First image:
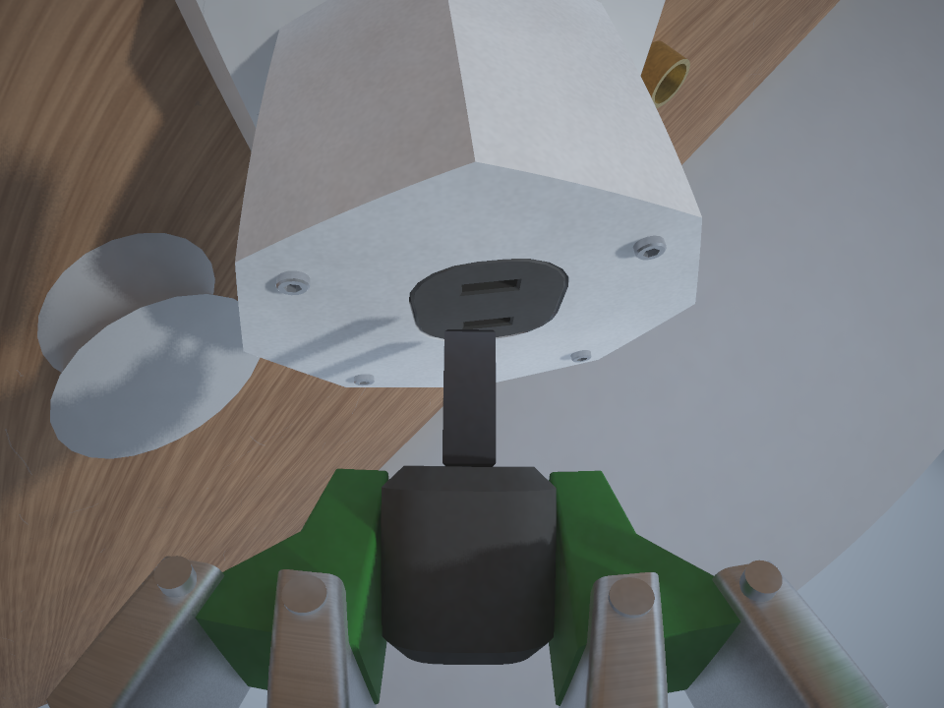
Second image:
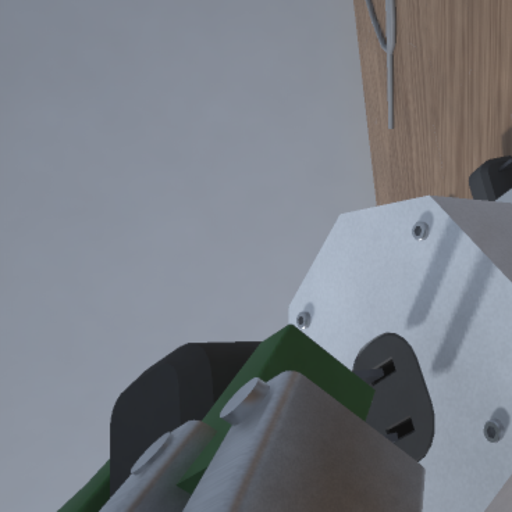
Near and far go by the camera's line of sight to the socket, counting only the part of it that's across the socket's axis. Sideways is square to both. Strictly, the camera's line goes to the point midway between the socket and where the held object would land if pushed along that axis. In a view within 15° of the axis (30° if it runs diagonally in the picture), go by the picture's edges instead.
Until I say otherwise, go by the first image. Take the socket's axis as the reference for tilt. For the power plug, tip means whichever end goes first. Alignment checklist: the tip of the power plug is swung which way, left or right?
right
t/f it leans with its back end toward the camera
false
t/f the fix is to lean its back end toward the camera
true
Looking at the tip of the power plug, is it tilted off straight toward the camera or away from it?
Toward
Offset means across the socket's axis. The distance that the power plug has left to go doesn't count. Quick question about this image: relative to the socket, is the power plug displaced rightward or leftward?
It's displaced leftward.
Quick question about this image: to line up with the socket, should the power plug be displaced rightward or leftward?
It should be displaced rightward.
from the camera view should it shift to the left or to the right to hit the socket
to the right
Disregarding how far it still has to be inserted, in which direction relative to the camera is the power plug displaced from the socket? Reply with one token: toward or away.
toward
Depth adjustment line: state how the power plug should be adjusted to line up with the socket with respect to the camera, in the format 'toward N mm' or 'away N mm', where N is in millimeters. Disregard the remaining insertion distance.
away 1.8 mm
